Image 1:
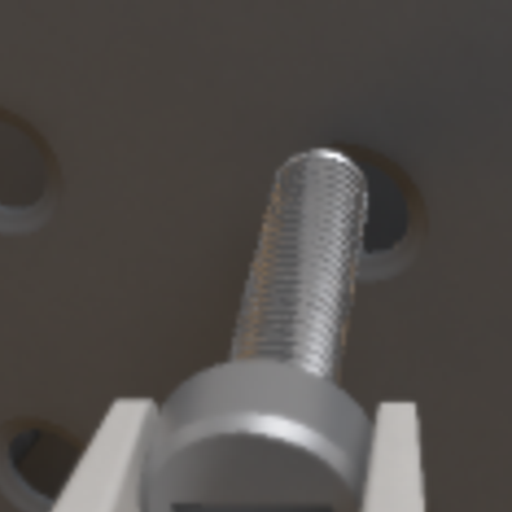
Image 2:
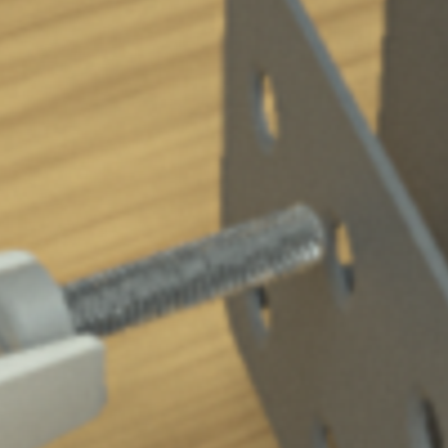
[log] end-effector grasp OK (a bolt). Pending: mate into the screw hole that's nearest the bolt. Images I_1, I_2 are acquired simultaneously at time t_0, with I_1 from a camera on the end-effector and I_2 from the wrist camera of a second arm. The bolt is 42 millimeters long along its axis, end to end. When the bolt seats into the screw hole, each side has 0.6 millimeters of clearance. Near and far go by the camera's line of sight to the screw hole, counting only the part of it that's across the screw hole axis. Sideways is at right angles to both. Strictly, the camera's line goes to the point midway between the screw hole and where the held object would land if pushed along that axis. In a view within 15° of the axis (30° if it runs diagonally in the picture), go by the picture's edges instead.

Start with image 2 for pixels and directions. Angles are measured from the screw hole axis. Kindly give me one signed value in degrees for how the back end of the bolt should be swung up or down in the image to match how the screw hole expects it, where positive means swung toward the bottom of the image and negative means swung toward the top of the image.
-9°
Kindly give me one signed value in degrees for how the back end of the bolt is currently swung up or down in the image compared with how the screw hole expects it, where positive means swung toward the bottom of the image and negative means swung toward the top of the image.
+9°
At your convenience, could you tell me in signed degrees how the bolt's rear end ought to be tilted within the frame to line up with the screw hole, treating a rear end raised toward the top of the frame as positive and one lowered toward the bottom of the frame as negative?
+9°
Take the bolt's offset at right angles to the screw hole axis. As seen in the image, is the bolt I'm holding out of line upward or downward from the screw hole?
upward
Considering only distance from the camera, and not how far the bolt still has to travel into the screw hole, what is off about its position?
It is too close to the camera
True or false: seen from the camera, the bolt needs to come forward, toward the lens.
False
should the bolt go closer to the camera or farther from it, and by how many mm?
farther from the camera, 1.2 mm
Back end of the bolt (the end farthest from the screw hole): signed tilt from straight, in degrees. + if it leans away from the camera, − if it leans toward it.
-10°
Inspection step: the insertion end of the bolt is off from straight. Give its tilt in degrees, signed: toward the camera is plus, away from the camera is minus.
-10°
